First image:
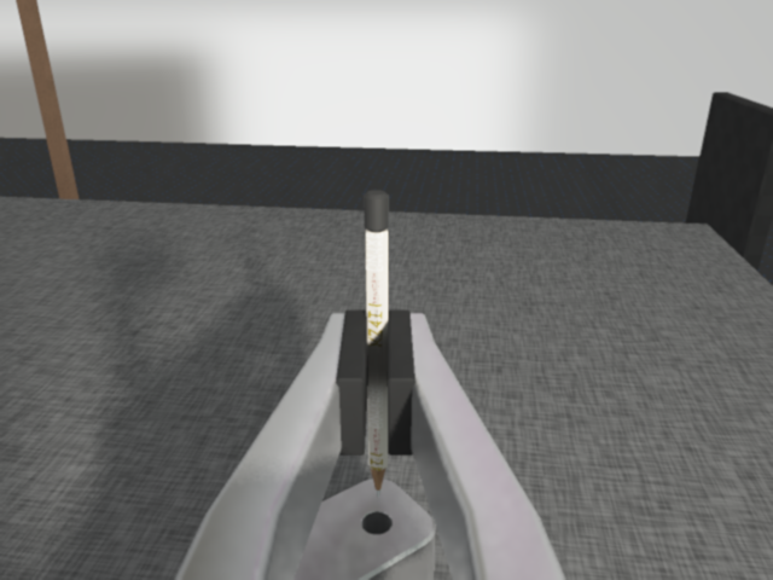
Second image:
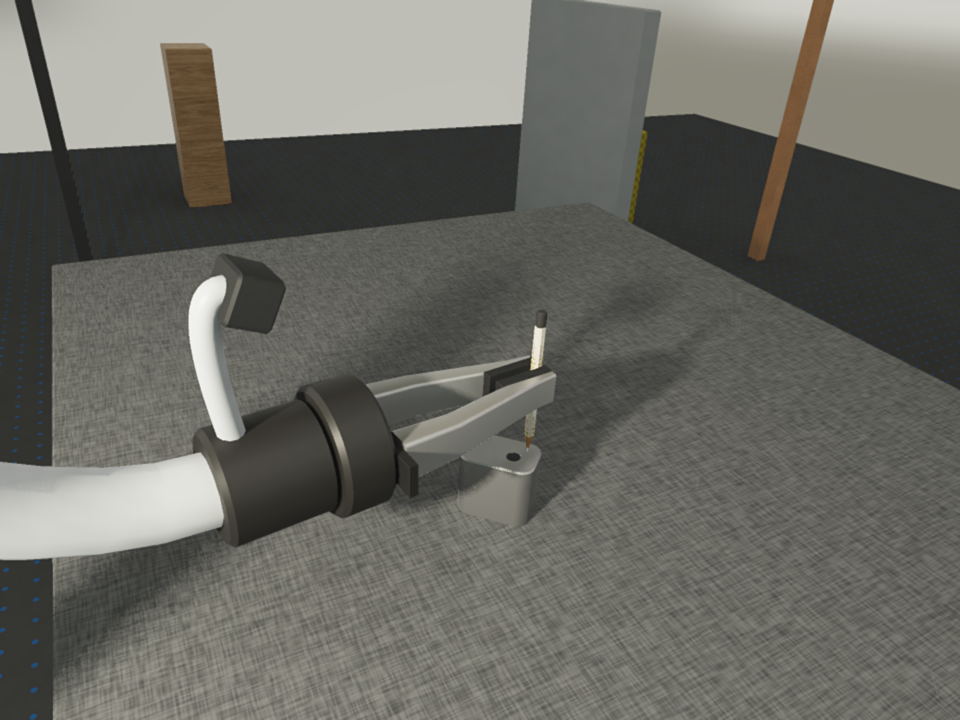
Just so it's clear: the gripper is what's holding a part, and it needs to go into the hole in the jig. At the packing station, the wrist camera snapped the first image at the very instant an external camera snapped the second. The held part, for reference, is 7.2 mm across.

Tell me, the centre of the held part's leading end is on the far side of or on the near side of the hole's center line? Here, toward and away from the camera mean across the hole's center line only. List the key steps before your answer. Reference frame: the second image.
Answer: The second image: bottom at (527, 451), hole at (513, 456)
The first image: bottom at (378, 496), hole at (376, 522)
Let g be the gap along the axis, d the offset away from the second image's camera, and s the offset to the right in the second image
s ≈ 9.5 mm
In the second image it looks 4.9 mm out along the axis: 0.79 g + 0.61 d - 0.01 s = 4.9
In the first image it looks 0.6 mm across the axis (right is positive): -0.74 d + 0.67 s = 0.6
Solving: g = 0.3 mm, d = 7.8 mm
=> far side

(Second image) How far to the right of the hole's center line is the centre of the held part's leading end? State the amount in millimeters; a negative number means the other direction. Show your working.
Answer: Bottom at (527, 451), hole at (513, 456)
Gap along the axis ≈ 0.1 mm
Pushed straight in, it lands at (527, 451)
Its miss has a component of 13.3 px right
Scale that way ≈ 1.4 px/mm
Offset = 13.3 / 1.4 = 9.5 mm
=> 9.5

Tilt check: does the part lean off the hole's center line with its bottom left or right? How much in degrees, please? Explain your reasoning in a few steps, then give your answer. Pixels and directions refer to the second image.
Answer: Bottom at (527, 451)
50 mm back along its center line: (533, 392)
If it were straight, that would be at (533, 392)
The difference has a component of 0.0 px right
At about 1.46 px/mm, that's 0.0 / 1.46 = 0.0 mm
Its tail end leans asin(0.0 / 50) = 0° that way
=> 0 degrees
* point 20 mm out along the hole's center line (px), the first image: (376, 476)
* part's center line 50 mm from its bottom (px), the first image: (377, 377)
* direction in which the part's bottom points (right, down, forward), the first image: [0.00, 0.91, 0.41]
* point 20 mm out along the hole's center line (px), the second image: (515, 433)
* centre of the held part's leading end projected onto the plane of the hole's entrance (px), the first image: (378, 496)
